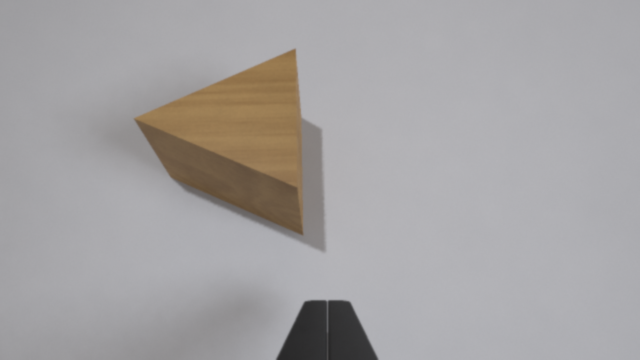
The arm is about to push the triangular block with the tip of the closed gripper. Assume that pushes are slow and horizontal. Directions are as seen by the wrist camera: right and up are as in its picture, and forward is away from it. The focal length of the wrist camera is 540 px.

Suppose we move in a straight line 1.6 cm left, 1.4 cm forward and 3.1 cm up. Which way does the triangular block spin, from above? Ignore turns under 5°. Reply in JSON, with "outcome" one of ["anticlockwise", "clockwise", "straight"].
{"outcome": "anticlockwise"}
